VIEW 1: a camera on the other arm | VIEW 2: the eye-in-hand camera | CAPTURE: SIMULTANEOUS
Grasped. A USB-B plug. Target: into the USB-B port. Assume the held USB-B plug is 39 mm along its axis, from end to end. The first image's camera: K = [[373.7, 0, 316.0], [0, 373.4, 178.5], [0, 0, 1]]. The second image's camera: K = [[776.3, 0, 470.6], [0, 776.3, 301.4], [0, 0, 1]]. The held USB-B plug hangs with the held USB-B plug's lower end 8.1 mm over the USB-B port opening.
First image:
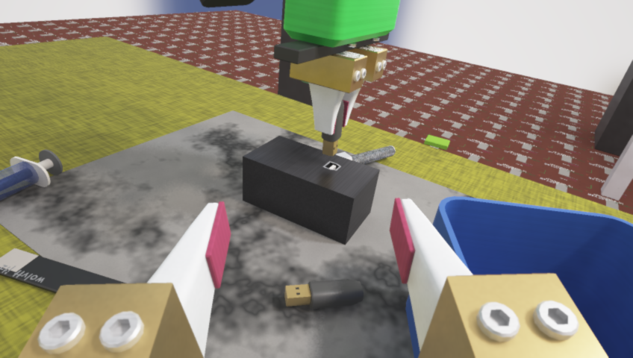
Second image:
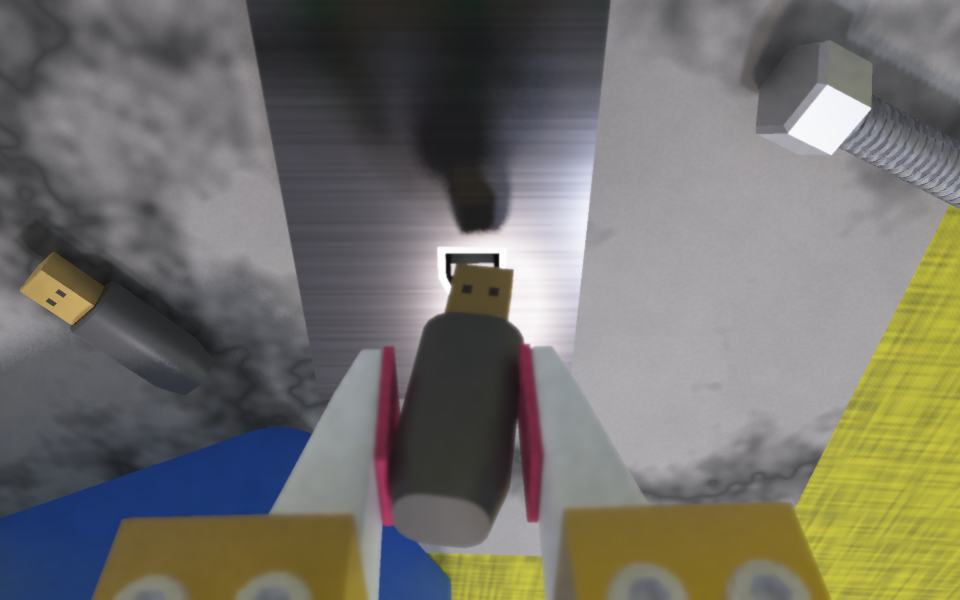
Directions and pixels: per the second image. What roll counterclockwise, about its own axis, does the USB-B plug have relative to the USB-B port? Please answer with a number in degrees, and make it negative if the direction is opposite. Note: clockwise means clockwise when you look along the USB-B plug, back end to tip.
-2
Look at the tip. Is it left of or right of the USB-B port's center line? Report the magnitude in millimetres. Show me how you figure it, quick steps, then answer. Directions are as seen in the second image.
Tip at [484, 285], USB-B port at [472, 272]
Gap along the axis ≈ 8.1 mm
Pushed straight in, it lands at [483, 252]
Its miss has a component of 11.4 px right
Scale that way ≈ 6.71 px/mm
Offset = 11.4 / 6.71 = 1.7 mm
=> 1.7 mm right
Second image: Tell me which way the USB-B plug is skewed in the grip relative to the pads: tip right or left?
right
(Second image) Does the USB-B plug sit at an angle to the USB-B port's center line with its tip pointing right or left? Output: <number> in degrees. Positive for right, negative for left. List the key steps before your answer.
Tip at [484, 285]
30 mm back along its center line: [453, 452]
If it were straight, that would be at [487, 454]
The difference has a component of 34.0 px left
At about 9.13 px/mm, that's 34.0 / 9.13 = 3.7 mm
Its back end leans asin(3.7 / 30) = 7° that way, so its tip points right
=> 7
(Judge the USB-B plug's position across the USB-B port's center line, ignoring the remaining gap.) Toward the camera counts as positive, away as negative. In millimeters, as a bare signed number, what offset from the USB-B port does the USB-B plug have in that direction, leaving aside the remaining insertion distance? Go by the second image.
3.8
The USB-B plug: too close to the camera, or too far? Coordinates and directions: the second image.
Too close
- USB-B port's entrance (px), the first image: [332, 166]
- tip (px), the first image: [330, 152]
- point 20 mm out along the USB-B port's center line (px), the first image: [336, 138]
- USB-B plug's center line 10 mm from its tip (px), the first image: [331, 139]
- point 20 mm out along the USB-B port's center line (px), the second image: [472, 365]
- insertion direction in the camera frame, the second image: [0.00, -0.63, 0.77]
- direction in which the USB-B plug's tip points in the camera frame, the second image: [0.13, -0.63, 0.77]
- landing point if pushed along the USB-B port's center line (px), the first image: [328, 163]
